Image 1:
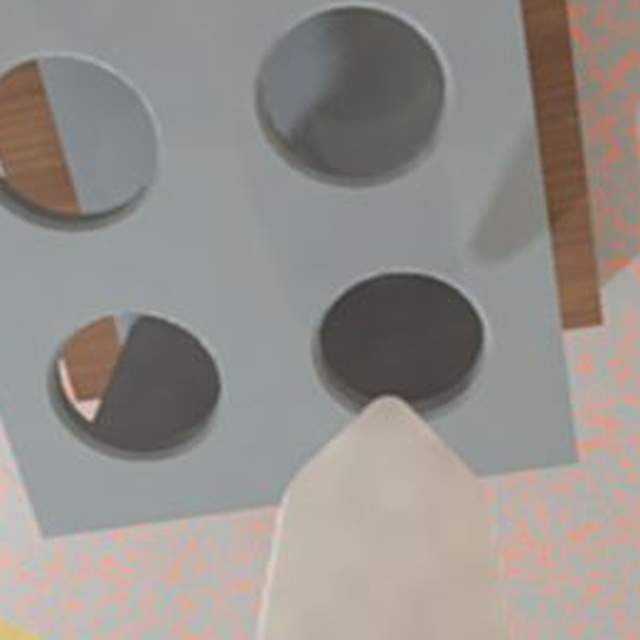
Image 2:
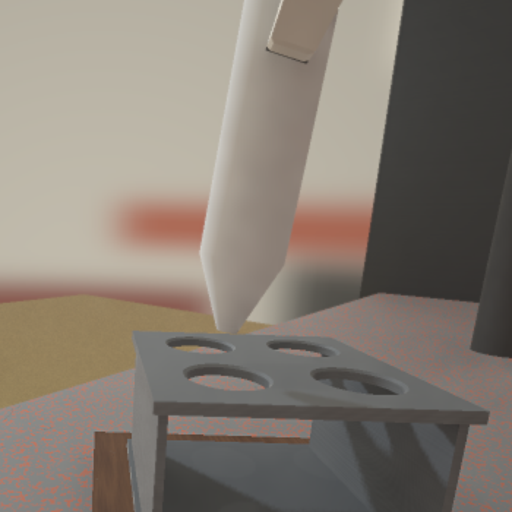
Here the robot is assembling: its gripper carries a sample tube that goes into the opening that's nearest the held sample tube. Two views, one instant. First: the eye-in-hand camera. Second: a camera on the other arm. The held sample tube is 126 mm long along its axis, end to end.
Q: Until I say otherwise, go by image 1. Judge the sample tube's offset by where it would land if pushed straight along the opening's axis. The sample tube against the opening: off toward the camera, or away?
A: away

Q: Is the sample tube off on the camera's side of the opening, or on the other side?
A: the other side

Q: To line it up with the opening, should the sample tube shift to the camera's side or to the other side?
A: the camera's side

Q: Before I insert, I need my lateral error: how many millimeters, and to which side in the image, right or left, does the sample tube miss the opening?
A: 2.5 mm, left

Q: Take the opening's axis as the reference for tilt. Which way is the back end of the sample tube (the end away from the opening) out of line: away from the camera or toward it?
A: Toward it

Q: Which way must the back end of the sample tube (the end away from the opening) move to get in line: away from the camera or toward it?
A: Away from the camera

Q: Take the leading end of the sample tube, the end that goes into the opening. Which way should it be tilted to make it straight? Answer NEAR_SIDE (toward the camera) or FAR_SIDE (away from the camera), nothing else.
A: NEAR_SIDE

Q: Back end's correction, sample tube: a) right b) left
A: a

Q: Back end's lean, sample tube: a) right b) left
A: b
